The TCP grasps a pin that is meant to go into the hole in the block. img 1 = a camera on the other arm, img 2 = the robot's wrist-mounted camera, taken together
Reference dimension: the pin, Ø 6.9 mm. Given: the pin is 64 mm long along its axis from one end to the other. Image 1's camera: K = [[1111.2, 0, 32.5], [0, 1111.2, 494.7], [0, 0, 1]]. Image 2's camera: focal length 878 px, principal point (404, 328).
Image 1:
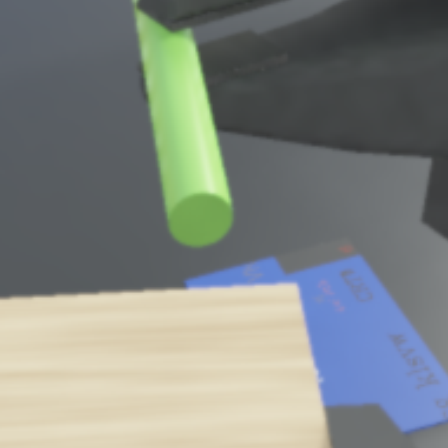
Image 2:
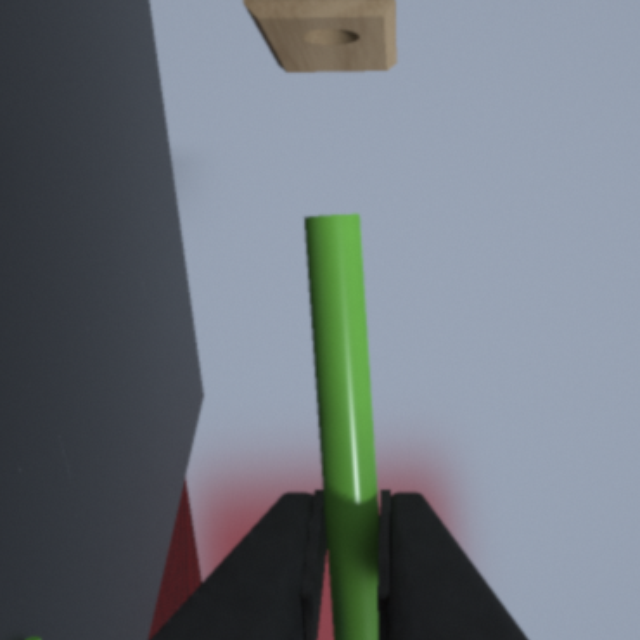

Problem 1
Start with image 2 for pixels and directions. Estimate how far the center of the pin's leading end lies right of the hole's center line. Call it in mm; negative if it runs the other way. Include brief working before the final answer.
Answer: Tip at (332, 215), hole at (331, 37)
Gap along the axis ≈ 22.5 mm
Pushed straight in, it lands at (327, 30)
Its miss has a component of 2.9 px left
Scale that way ≈ 8.1 px/mm
Offset = 2.9 / 8.1 = 0.4 mm
=> -0.4

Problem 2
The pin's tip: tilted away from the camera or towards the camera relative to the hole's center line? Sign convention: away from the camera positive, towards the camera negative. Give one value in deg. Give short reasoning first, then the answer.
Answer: If it were straight, the pin would be seen about 86° from end-on
It's seen about 88° from end-on
Its back end leans 88 - 86 = 2° away from the camera, so its tip points towards the camera
=> -2

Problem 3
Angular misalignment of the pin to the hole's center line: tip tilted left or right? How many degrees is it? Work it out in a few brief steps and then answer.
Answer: Tip at (332, 215)
50 mm back along its center line: (358, 605)
If it were straight, that would be at (340, 613)
The difference has a component of 17.7 px right
At about 7.85 px/mm, that's 17.7 / 7.85 = 2.3 mm
Its back end leans asin(2.3 / 50) = 3° that way, so its tip points left
=> left, 3°

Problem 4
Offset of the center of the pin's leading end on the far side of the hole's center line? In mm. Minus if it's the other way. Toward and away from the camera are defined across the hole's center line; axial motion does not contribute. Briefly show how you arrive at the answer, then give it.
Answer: Image 2: tip at (332, 215), hole at (331, 37)
Image 1: tip at (200, 219), hole at (185, 351)
Let g be the gap along the axis, d the offset away from image 2's camera, and s the offset to the right in image 2
s ≈ -0.4 mm
In image 2 it looks 21.0 mm out along the axis: 0.96 g + 0.27 d = 21.0
In image 1 it looks 2.9 mm across the axis (right is positive): -1.0 d = 2.9
Solving: g = 22.7 mm, d = -2.9 mm
=> -2.9
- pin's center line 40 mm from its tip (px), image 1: (166, 43)
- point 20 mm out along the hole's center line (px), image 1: (174, 233)
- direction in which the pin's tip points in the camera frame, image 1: [0.01, 0.75, -0.66]
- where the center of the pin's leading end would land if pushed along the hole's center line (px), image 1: (216, 351)

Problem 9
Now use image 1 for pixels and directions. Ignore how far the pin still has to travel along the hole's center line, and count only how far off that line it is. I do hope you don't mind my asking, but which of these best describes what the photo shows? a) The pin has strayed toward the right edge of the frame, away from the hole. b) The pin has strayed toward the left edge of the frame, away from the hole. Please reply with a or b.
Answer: a

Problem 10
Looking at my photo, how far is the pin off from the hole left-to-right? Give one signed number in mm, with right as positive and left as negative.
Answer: +2.9 mm
